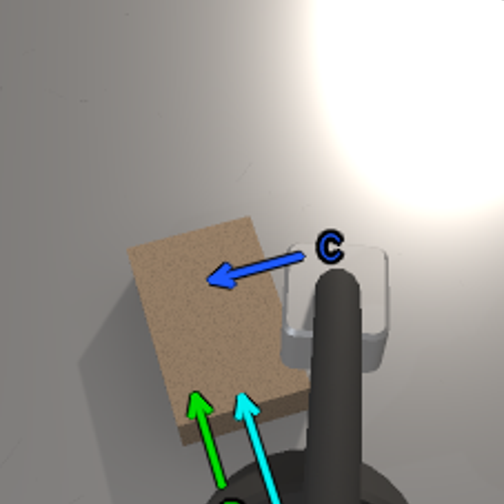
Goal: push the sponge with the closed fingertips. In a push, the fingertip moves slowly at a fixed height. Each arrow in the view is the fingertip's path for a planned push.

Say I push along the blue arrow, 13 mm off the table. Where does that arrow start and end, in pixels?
From (300, 256) to (212, 280)

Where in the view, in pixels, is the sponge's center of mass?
(217, 328)

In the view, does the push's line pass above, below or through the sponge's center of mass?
Above it

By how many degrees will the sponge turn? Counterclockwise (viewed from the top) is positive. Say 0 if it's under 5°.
32
